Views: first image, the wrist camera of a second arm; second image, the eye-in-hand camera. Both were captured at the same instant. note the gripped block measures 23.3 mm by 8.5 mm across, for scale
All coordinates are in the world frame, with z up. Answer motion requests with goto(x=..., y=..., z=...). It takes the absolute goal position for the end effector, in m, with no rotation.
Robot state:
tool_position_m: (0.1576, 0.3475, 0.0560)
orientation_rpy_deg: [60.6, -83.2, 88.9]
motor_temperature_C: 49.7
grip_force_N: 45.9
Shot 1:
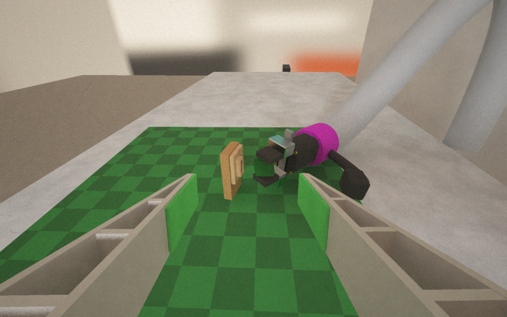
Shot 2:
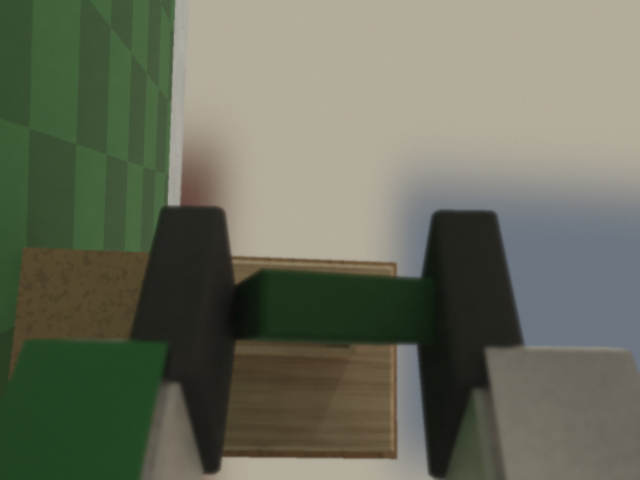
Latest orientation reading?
[60.6, -83.2, 88.9]
